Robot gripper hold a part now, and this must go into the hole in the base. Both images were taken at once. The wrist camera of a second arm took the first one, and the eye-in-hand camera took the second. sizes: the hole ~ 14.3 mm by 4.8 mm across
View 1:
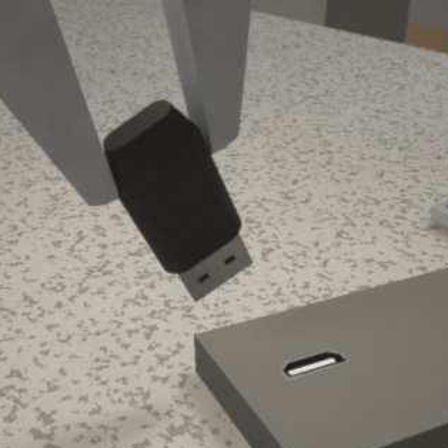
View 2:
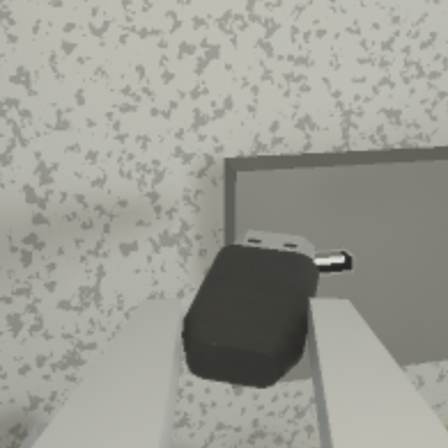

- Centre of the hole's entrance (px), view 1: (312, 363)
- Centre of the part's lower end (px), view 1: (220, 277)
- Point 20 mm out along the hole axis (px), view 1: (322, 280)
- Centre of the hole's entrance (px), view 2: (321, 263)
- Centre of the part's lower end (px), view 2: (275, 243)
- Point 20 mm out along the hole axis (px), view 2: (359, 307)
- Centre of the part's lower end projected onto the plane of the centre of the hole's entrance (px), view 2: (249, 210)
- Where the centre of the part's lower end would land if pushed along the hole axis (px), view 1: (220, 350)
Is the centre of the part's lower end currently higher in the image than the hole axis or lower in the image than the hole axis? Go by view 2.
Higher
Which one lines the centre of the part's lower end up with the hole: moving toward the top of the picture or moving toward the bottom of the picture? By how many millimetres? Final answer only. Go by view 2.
Down, 13 mm
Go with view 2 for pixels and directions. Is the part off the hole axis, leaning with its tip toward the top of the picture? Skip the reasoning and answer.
Yes
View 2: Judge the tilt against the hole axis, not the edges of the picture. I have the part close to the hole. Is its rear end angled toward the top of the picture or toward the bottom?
Bottom
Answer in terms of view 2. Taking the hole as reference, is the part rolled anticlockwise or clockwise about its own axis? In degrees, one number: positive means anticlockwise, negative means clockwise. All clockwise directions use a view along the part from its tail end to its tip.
-1
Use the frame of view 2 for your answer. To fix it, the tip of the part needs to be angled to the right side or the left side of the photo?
It needs to be angled to the left side.
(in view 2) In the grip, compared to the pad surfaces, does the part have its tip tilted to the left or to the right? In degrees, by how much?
Right, 12 deg
